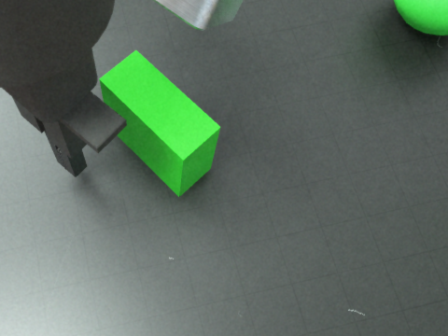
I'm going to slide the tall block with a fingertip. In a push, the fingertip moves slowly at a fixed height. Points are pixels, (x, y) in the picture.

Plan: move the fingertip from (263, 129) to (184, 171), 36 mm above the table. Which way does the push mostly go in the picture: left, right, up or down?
left

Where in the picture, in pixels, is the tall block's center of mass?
(158, 126)

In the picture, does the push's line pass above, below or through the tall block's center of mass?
Below it

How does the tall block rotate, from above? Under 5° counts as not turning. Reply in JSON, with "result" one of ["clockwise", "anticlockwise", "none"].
{"result": "clockwise"}
